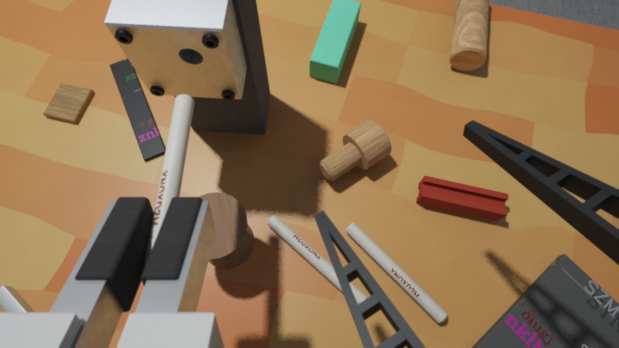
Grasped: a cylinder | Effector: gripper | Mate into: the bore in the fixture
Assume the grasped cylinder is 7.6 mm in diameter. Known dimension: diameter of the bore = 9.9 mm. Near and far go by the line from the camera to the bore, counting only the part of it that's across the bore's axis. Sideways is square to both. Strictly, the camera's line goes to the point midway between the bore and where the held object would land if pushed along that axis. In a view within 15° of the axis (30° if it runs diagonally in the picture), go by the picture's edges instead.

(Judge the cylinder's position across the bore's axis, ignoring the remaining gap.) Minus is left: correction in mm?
-1.3 mm
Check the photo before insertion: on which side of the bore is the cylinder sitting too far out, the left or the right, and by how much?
The right, 1.3 mm
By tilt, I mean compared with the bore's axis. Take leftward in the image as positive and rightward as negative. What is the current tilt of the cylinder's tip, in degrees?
2°
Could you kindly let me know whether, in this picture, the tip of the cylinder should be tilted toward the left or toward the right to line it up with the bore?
The tip should be tilted toward the right.
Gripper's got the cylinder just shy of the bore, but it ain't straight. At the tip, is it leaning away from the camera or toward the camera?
Away
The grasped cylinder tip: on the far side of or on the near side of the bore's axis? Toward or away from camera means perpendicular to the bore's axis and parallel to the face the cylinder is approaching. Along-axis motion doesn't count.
Far side
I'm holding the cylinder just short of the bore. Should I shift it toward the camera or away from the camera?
I should shift it toward the camera.
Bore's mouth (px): x=191, y=56
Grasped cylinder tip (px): x=185, y=98
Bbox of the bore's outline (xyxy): [178, 48, 203, 64]
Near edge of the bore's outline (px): x=192, y=49
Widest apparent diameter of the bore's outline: 25 px
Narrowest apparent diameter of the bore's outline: 14 px
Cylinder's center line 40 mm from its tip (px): x=169, y=187
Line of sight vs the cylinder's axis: 55 degrees
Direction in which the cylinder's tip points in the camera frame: [0.00, -0.90, 0.44]
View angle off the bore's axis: 54 degrees
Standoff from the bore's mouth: 17.3 mm
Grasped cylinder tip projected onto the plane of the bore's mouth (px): x=192, y=63
